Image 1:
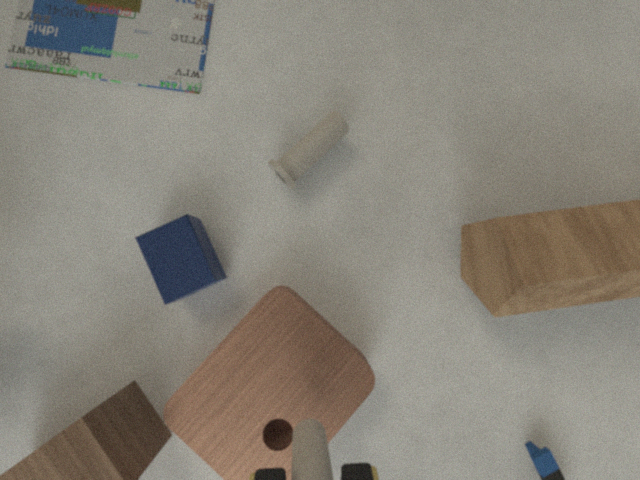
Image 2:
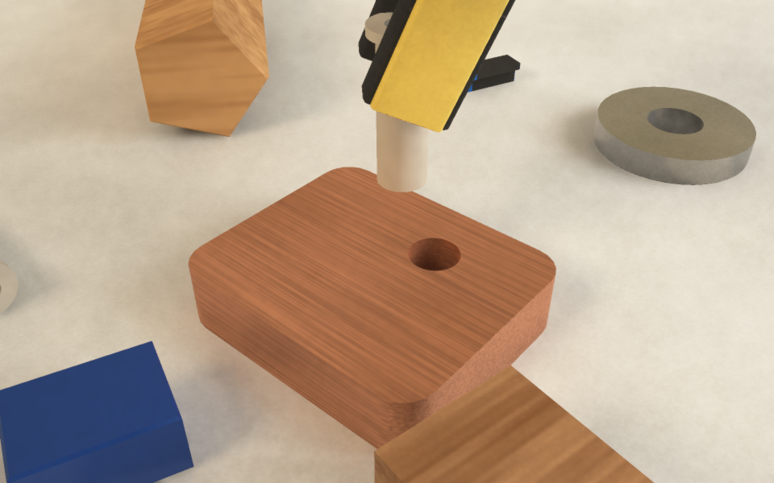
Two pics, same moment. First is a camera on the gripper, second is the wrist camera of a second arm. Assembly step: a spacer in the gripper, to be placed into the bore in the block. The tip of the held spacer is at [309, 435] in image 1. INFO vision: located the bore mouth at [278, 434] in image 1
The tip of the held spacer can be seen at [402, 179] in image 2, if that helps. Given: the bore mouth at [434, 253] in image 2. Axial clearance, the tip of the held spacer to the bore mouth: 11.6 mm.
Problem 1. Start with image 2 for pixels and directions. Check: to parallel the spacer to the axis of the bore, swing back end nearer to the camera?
yes
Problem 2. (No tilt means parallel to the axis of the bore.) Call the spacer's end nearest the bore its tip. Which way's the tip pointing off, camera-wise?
Toward the camera.
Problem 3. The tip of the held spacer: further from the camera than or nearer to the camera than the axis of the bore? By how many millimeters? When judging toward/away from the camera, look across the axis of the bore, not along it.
10.3 mm further
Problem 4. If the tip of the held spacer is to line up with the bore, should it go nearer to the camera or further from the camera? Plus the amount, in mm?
10.3 mm nearer
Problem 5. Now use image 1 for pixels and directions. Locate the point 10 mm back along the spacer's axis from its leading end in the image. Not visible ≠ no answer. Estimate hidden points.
[310, 458]
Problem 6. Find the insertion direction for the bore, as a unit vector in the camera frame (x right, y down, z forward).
[-0.04, 0.07, 1.00]
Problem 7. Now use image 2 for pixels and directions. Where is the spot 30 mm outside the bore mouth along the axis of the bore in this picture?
[440, 126]
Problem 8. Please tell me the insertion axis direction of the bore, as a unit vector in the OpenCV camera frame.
[0.00, 0.79, 0.61]
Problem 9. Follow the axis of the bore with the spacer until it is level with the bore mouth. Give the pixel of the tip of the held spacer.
[401, 223]
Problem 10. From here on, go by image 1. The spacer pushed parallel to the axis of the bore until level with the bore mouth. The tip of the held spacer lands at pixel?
[309, 415]
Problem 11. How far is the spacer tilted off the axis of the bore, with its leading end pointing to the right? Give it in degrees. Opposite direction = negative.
-2
